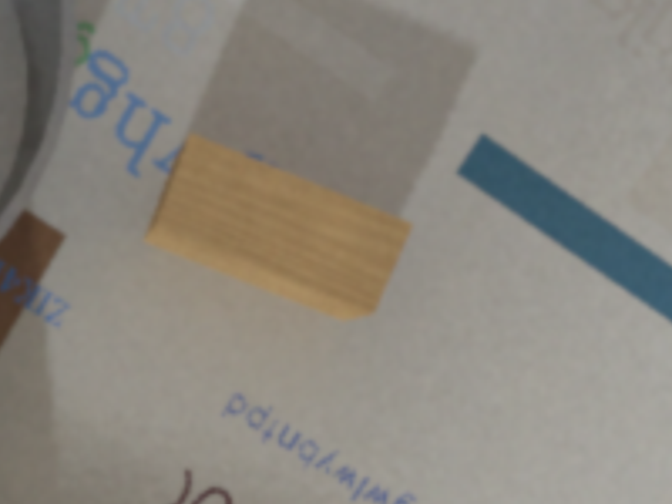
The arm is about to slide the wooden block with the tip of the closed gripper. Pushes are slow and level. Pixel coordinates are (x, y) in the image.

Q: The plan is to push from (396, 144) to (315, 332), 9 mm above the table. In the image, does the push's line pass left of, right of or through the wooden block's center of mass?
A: Right of it

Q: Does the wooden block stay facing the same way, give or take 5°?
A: No
